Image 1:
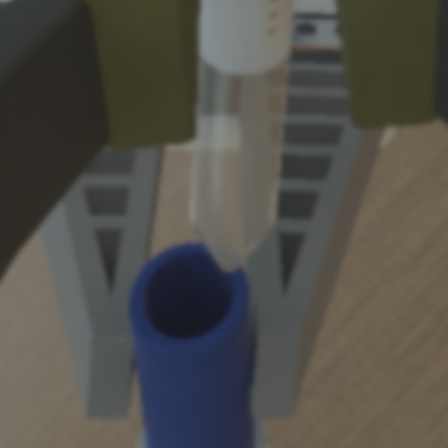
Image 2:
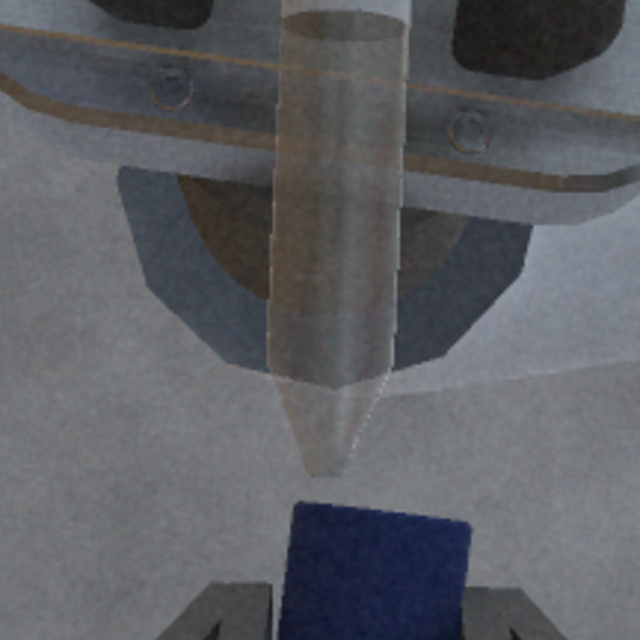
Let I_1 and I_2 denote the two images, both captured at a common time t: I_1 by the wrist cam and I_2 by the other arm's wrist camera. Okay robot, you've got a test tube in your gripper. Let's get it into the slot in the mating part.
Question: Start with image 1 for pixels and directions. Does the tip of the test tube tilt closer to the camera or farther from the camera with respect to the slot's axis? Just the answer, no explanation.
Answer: Closer

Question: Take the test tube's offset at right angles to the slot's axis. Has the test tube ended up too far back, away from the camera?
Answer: Yes

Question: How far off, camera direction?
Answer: 1.8 mm too far from the camera.

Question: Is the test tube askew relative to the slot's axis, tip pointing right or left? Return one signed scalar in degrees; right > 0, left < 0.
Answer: -5

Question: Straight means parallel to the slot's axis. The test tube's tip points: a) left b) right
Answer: a
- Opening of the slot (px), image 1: x=188, y=294
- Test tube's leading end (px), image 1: x=230, y=262
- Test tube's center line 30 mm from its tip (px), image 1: x=241, y=73
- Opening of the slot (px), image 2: x=383, y=511
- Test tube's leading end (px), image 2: x=324, y=476
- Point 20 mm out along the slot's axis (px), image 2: x=414, y=259
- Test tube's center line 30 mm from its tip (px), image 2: x=342, y=87
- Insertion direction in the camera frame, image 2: [-0.12, 0.99, -0.01]
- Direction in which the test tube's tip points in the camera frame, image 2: [-0.05, 1.00, 0.02]
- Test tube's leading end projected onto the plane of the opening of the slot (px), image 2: x=321, y=503
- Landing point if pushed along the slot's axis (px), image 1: x=230, y=273
